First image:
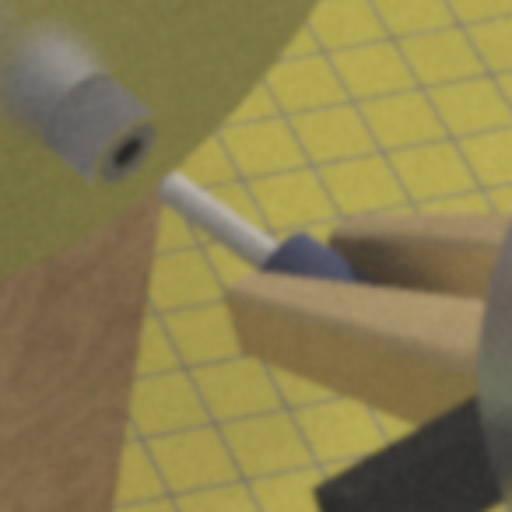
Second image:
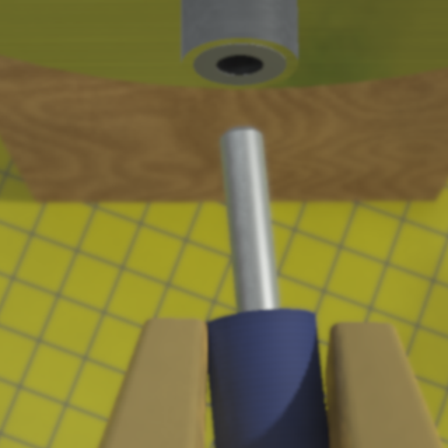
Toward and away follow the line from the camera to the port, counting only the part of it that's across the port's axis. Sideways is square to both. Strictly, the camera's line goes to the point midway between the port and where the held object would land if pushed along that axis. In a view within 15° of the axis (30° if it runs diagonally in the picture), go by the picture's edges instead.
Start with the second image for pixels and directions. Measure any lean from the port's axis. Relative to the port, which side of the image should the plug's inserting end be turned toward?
Right
